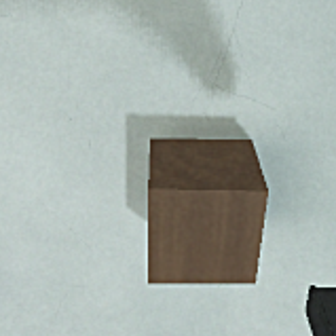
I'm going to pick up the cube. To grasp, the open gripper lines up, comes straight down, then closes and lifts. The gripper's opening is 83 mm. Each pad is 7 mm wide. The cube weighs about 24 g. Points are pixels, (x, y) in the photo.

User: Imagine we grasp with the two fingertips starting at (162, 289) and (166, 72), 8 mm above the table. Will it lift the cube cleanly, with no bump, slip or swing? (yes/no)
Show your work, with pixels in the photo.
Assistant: Way in: clear.
The fingers overlap it by 26 mm from their tips.
Width at the pads: 33 mm
Once gripped, the pads press on it head-on.
Weight: about 24 g
Center of mass: (201, 209), 12 mm horizontally from the middle of where it's gripped
The pads can hold that.
Answer: yes
